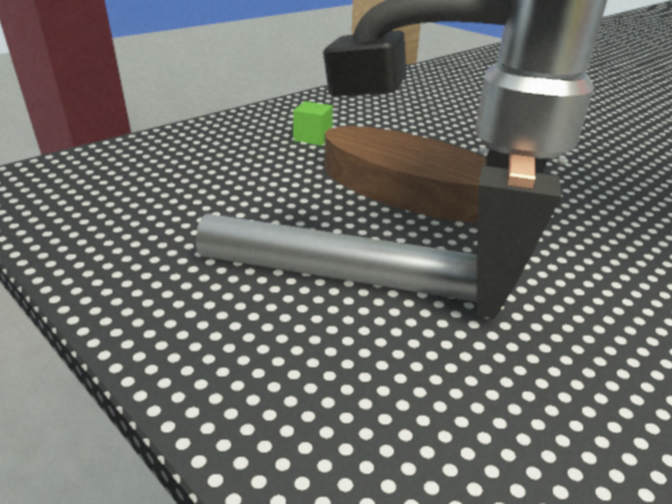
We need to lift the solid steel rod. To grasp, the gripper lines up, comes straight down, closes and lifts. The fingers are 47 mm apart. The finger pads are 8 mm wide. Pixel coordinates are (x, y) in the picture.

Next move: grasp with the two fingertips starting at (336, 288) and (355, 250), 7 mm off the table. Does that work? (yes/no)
yes
